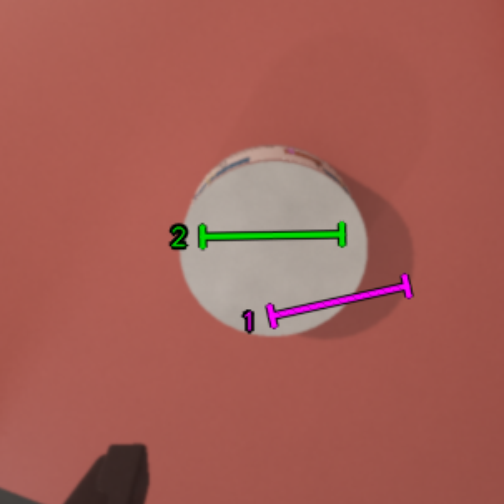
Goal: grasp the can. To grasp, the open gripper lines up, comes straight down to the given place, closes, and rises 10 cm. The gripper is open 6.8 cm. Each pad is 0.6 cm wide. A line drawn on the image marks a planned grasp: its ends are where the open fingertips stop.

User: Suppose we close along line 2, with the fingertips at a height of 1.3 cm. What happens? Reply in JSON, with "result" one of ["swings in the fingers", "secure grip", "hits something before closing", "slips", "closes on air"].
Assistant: {"result": "hits something before closing"}
